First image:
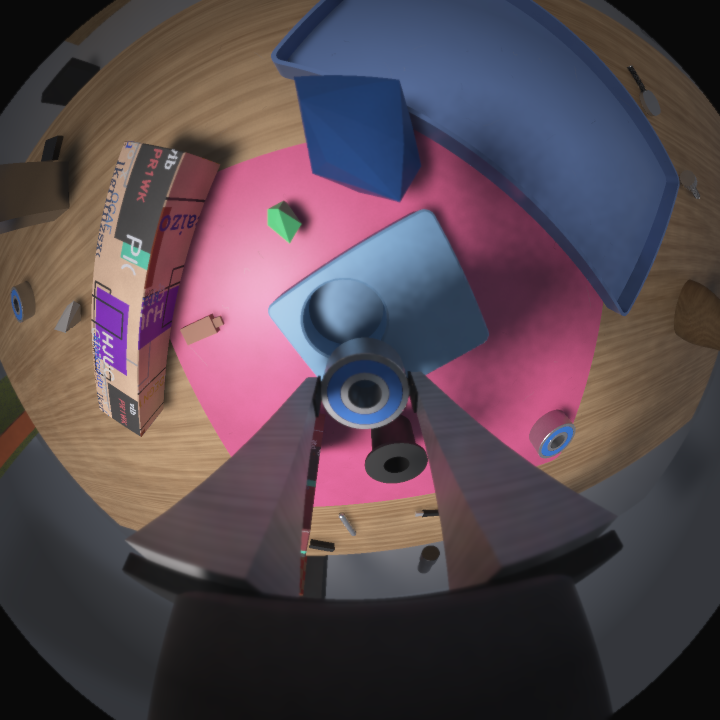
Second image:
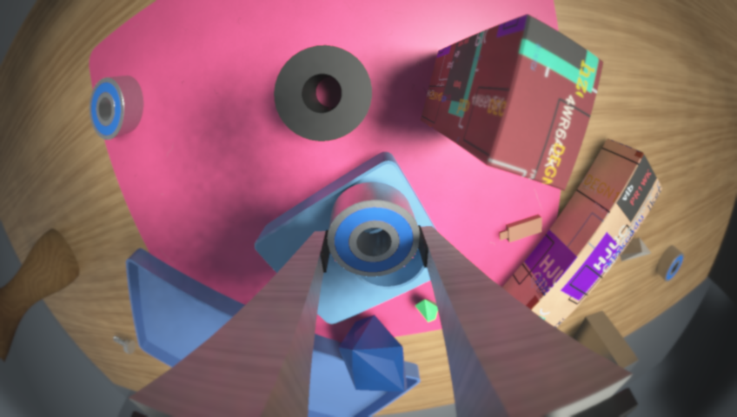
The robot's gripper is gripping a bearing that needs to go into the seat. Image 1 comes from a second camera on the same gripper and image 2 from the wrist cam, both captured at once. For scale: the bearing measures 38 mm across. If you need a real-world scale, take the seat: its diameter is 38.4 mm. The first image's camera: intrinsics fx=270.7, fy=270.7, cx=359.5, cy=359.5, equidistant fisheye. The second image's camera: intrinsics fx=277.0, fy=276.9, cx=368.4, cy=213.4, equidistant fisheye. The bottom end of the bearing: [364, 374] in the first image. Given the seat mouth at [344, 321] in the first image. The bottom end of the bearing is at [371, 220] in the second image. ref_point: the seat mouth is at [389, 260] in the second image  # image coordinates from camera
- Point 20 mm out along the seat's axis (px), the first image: [342, 339]
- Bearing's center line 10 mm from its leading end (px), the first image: [364, 385]
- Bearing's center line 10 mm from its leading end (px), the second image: [373, 231]
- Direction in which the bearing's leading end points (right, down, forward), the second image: [-0.04, -0.49, 0.87]
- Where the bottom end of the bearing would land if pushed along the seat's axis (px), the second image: [371, 216]
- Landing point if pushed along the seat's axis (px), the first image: [364, 370]
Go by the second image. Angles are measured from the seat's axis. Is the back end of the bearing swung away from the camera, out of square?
Yes
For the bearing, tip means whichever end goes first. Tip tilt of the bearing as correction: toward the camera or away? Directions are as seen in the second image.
As correction, the tip should be tilted 3° away from the camera.
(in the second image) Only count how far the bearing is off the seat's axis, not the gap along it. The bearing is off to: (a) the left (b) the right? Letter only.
a
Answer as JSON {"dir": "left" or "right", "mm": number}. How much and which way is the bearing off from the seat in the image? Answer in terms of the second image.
{"dir": "left", "mm": 7}
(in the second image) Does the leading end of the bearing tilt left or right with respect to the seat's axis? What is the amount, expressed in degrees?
1° left
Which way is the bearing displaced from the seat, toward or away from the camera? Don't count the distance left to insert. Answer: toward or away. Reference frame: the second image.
toward
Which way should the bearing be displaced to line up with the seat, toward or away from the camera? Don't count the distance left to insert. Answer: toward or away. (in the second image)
away
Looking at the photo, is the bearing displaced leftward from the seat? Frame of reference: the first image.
No
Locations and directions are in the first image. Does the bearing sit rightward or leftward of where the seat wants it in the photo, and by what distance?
Rightward, 10 mm
